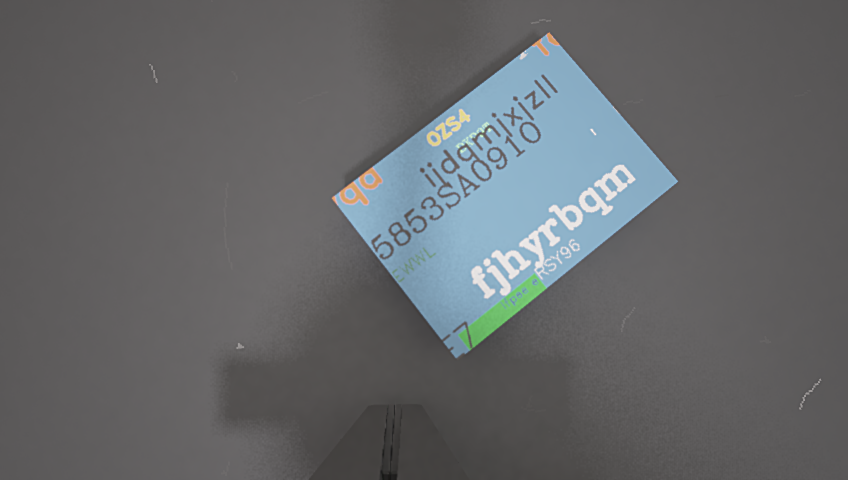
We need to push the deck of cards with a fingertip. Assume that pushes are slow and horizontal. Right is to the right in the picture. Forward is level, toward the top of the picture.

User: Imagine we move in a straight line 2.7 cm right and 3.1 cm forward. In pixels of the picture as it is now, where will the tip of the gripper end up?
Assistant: (477, 311)

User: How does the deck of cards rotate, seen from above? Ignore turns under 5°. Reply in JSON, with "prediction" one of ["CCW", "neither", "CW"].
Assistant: {"prediction": "CCW"}

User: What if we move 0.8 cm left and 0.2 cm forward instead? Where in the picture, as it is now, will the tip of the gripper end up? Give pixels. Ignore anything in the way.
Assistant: (371, 401)
